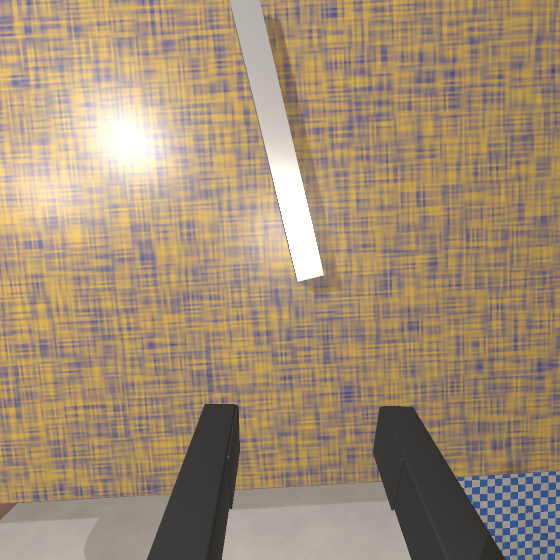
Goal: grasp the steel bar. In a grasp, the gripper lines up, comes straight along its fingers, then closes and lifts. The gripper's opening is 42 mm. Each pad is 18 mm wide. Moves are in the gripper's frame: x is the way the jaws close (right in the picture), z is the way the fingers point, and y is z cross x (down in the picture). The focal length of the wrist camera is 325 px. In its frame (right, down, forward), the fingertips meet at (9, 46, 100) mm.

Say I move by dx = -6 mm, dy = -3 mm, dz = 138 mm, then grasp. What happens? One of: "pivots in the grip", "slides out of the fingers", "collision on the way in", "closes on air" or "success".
collision on the way in

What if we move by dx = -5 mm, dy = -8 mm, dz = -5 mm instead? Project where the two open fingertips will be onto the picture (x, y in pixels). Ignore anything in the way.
(218, 419) and (365, 420)

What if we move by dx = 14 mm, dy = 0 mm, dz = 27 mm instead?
(283, 375) and (392, 376)
